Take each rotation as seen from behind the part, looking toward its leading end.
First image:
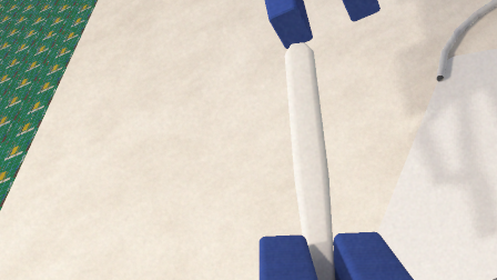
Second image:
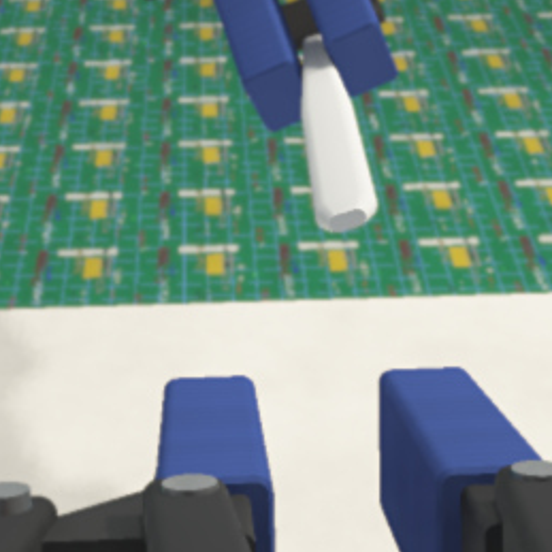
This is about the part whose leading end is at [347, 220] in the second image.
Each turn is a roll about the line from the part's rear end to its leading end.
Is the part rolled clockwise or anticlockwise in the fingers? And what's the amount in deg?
anticlockwise, 6 degrees
